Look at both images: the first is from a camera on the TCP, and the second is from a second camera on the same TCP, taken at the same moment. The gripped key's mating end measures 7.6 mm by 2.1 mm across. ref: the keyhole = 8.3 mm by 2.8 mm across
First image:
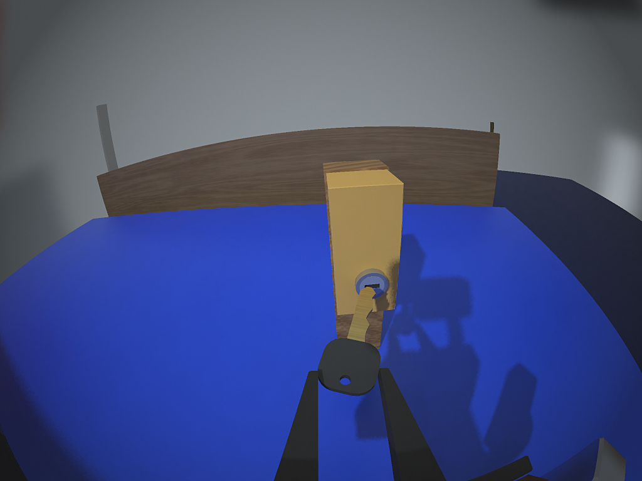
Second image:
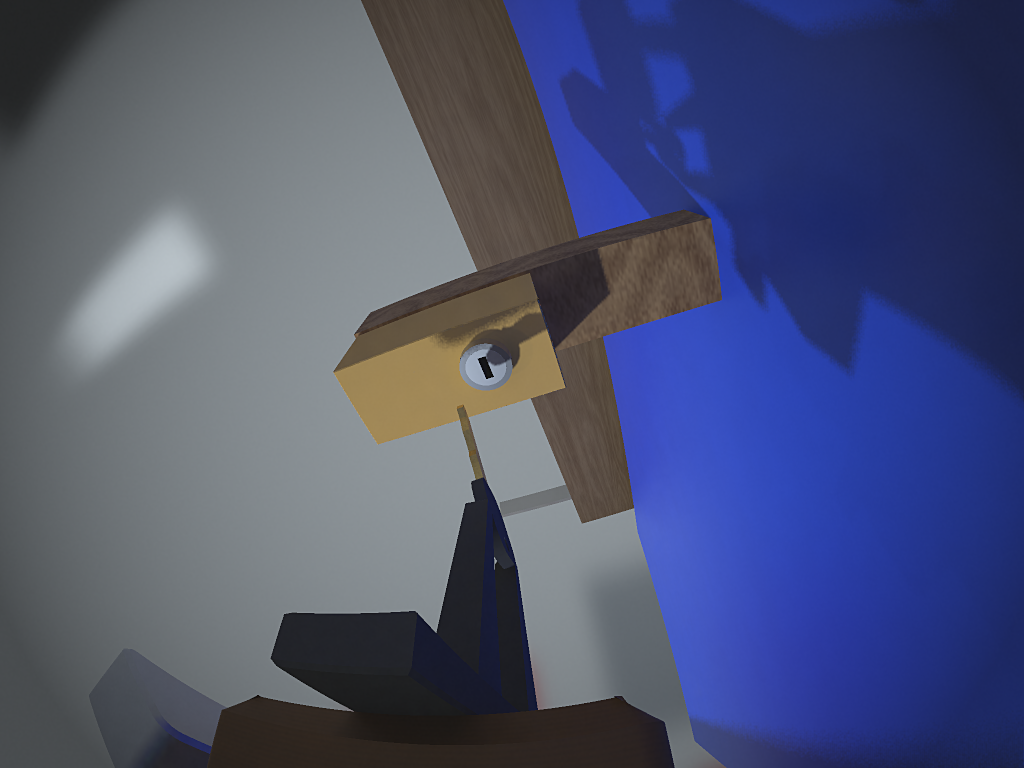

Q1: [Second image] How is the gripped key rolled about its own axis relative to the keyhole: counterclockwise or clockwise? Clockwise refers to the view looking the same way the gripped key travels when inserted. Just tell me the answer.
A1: clockwise
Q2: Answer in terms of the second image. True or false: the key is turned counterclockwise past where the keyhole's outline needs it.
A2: False
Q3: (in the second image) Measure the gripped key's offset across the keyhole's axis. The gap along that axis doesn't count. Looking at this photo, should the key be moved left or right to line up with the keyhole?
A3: It should be moved right.
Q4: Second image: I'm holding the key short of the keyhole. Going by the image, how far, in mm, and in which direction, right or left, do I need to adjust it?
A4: 6.9 mm, right
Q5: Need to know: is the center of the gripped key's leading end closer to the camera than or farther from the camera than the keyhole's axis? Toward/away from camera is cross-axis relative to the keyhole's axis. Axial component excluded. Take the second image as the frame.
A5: farther
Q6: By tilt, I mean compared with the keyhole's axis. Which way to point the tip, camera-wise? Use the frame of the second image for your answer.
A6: Away from the camera.
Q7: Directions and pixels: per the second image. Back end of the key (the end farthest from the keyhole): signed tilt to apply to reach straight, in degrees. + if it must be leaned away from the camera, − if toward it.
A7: -13.5°
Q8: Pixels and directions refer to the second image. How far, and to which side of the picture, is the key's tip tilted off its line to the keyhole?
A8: 15.5° to the left
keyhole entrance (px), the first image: x=372, y=286
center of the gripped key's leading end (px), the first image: x=369, y=288
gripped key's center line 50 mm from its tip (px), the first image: x=343, y=387
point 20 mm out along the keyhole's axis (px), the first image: x=379, y=311
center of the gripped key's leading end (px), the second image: x=461, y=407
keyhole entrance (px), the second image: x=485, y=367
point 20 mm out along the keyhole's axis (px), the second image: x=484, y=400
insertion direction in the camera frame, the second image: [-0.04, -0.51, 0.86]
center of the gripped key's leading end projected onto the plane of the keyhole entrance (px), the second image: x=463, y=385
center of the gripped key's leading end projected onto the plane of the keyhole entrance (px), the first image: x=365, y=272
